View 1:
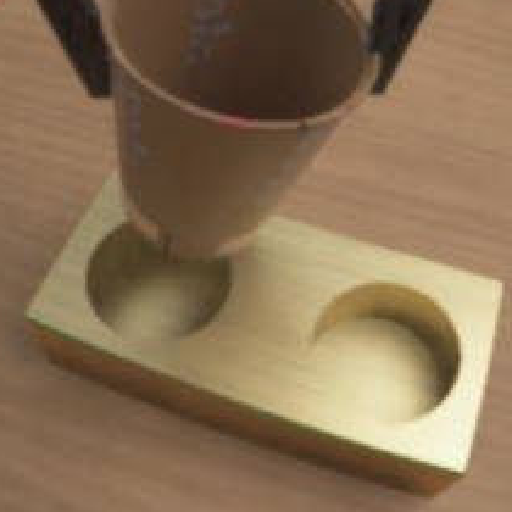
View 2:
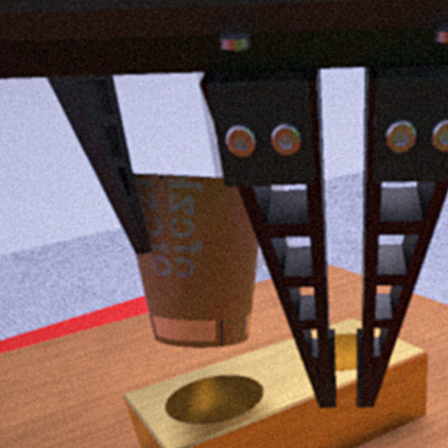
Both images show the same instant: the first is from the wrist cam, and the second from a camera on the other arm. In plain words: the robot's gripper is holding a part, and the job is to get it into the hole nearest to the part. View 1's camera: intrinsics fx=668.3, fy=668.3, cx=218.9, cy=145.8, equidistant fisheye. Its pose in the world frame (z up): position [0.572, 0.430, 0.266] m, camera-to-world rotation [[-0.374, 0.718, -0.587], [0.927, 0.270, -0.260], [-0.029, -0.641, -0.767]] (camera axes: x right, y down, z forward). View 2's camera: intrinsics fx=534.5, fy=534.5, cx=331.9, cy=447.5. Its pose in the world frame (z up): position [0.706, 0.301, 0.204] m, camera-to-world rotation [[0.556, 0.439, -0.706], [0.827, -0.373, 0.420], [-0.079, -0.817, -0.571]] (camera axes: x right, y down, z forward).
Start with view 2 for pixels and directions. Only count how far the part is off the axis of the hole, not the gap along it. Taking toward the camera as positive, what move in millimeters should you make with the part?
18.7 mm
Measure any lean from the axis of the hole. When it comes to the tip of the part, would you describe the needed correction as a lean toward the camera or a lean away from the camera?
Away
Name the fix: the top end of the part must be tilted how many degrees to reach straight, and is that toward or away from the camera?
8 degrees toward the camera
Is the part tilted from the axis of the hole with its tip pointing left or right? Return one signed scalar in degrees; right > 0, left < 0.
-10
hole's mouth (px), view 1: [158, 274]
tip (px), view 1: [195, 194]
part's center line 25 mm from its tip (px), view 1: [210, 140]
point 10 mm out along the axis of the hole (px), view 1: [154, 258]
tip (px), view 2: [202, 336]
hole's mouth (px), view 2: [214, 397]
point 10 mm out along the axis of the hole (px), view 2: [210, 378]
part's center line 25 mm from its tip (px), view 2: [199, 281]
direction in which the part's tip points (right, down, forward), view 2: [-0.04, 0.91, 0.42]
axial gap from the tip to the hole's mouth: 23.3 mm
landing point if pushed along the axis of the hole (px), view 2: [212, 380]
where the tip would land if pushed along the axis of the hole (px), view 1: [199, 237]
